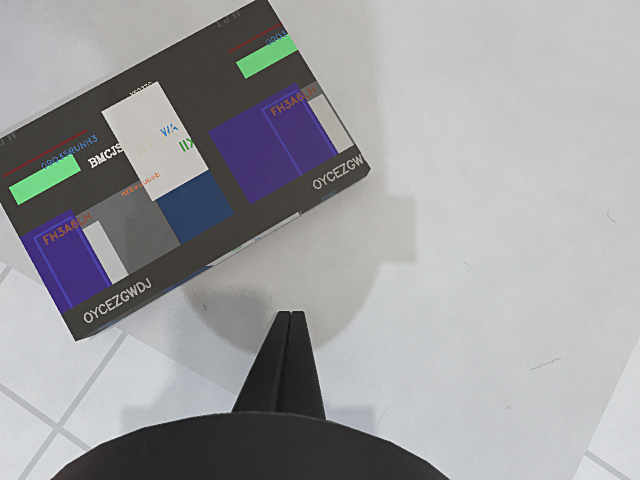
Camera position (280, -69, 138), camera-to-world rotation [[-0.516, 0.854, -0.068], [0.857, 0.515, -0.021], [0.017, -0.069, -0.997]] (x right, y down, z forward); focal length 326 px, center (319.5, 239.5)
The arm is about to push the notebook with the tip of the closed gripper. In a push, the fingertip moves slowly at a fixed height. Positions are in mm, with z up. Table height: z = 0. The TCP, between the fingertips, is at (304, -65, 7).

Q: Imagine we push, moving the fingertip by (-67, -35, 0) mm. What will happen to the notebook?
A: It slides, and turns counterclockwise by about 20° (seen from above).

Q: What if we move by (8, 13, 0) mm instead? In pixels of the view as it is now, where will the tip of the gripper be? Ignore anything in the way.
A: (309, 354)
